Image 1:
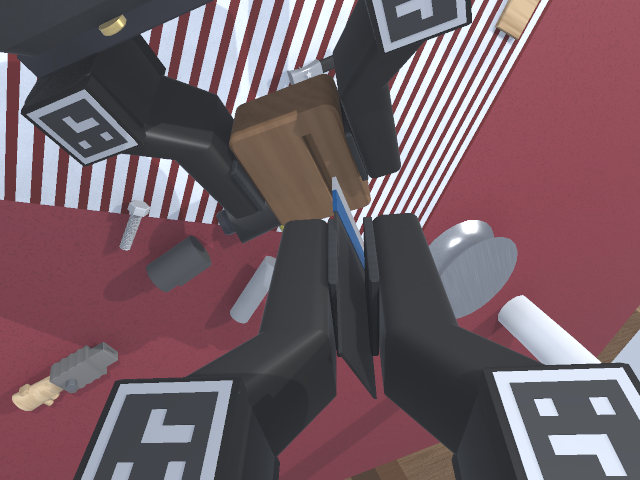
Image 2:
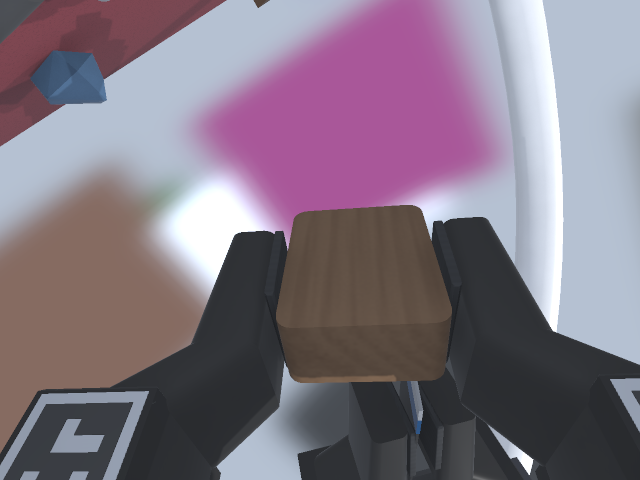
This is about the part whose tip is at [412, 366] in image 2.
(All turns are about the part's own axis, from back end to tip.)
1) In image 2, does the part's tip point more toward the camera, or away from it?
toward
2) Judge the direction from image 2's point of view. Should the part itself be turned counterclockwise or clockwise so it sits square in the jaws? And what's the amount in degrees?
counterclockwise, 14°
